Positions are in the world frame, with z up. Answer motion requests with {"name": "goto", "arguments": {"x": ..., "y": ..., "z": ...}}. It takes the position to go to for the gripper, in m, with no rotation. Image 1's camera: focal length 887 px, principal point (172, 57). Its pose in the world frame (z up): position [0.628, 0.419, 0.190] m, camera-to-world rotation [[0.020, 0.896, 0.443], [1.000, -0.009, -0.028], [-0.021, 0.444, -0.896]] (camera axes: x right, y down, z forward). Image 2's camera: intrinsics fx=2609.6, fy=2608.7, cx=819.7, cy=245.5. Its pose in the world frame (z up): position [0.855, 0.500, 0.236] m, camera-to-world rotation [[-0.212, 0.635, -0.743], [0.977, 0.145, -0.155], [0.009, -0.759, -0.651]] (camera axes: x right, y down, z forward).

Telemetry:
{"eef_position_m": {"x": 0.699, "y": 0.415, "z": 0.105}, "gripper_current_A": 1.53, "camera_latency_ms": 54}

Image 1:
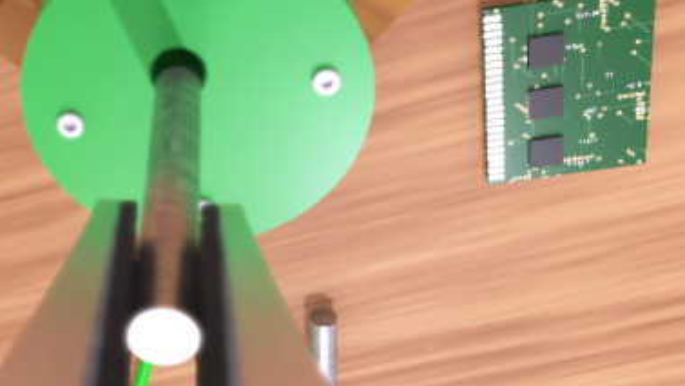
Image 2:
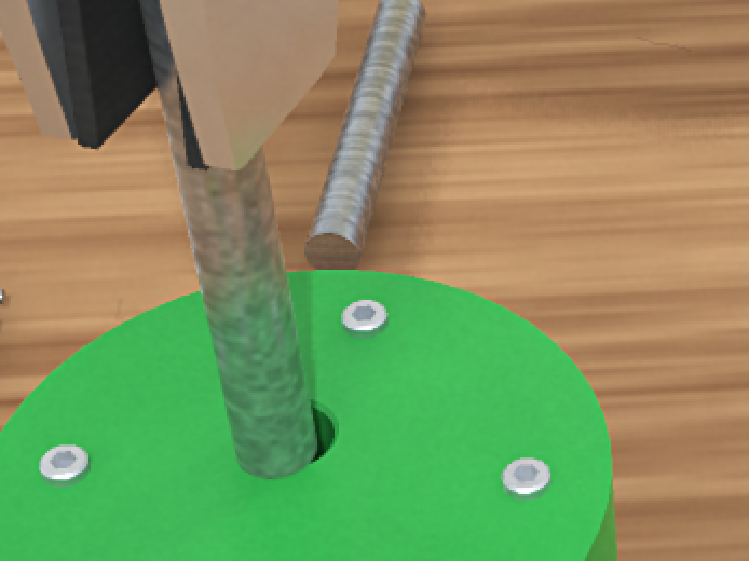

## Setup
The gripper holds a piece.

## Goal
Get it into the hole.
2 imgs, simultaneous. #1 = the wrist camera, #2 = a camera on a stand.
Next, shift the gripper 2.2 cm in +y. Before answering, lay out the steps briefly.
Now at {"x": 0.699, "y": 0.415, "z": 0.105}
Move by {"x": 0.000, "y": 0.022, "z": 0.000}
x: 0.699 + 0.000 = 0.699
y: 0.415 + 0.022 = 0.437
z: 0.105 + 0.000 = 0.105
Answer: {"name": "goto", "arguments": {"x": 0.699, "y": 0.437, "z": 0.105}}

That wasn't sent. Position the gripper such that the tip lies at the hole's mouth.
{"name": "goto", "arguments": {"x": 0.697, "y": 0.415, "z": 0.105}}
